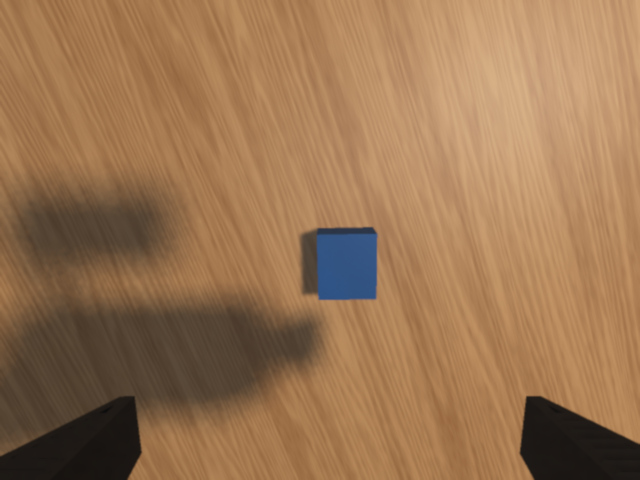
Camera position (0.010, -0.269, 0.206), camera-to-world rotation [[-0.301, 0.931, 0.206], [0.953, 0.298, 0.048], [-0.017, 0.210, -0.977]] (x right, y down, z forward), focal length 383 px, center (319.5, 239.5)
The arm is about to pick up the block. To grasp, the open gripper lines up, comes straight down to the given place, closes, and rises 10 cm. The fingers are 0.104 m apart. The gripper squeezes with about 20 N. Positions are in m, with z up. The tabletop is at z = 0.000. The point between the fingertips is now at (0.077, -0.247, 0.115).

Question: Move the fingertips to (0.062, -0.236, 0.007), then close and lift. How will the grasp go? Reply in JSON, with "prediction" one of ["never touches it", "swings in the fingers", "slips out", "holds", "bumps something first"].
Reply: {"prediction": "holds"}

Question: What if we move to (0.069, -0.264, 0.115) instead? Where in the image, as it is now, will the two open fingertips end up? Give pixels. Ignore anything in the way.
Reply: (82, 384) and (475, 383)

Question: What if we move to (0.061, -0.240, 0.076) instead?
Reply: (217, 321) and (504, 319)

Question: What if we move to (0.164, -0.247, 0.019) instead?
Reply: (188, 436) and (373, 437)

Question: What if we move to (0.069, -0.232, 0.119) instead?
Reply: (195, 427) and (598, 428)

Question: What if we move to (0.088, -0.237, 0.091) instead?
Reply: (194, 413) and (502, 413)

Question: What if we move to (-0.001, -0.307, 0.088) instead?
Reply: (38, 84) and (393, 79)

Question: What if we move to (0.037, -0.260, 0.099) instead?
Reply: (151, 261) and (513, 258)
